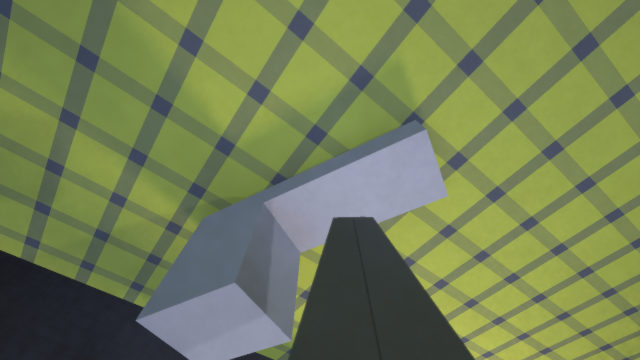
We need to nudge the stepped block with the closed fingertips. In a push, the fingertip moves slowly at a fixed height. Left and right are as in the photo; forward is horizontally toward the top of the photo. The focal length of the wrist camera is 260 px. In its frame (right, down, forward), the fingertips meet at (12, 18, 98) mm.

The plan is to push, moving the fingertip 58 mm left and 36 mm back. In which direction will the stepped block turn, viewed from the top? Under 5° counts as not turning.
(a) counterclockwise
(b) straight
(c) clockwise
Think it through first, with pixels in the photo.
The push goes from (352, 226) to (217, 289).
In the photo, it goes mostly left.
The center of mass is at (273, 244). Projected to the push's height, it's at (262, 292).
The push's line passes above the center of mass.
Pushing left, above the center of mass, turns it counterclockwise.
Answer: a

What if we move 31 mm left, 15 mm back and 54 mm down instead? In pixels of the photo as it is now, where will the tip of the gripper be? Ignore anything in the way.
(287, 188)

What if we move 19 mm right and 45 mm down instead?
(379, 172)
